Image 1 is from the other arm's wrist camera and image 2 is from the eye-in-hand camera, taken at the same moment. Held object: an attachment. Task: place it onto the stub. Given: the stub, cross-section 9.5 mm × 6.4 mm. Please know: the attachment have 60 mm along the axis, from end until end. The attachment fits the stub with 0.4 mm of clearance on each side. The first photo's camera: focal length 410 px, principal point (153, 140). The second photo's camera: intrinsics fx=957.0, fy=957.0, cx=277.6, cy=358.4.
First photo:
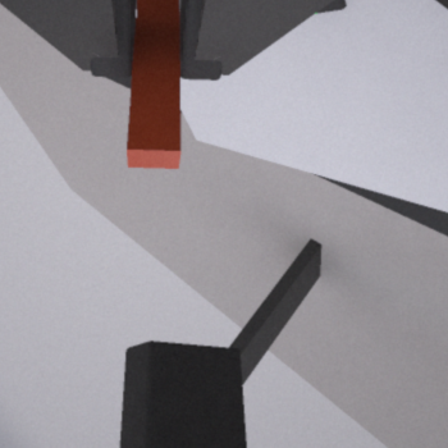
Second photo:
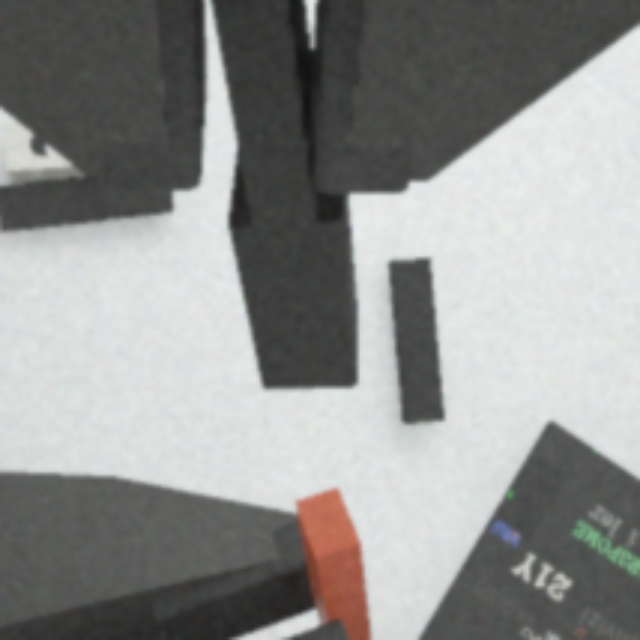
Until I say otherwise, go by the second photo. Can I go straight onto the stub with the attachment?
Not yet. Twist the attachment 19.7° anticlockwise, as seen from its tail end. Move the attachment 0.0013 m to the left and 0.0052 m nearer to the camera. Then guide it straight on.

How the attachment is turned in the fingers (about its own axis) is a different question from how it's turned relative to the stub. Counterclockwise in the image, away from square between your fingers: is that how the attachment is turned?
No
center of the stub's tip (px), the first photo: (153, 159)
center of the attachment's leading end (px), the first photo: (181, 348)
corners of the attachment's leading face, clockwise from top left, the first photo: (124, 347), (149, 340), (242, 348), (207, 354)
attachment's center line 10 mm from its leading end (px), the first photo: (181, 432)
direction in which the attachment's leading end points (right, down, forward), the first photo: [0.04, -0.84, 0.54]
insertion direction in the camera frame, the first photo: [0.03, -0.84, 0.54]
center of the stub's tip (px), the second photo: (327, 521)
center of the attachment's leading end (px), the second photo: (311, 343)
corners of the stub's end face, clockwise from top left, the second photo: (294, 500), (338, 486), (361, 543), (315, 558)
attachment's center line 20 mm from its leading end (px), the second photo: (292, 211)
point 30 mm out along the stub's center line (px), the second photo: (305, 380)
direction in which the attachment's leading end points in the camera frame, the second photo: [0.12, 0.64, 0.76]
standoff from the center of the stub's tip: 0.0301 m
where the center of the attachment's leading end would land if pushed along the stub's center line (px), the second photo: (332, 487)
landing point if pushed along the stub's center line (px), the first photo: (179, 166)
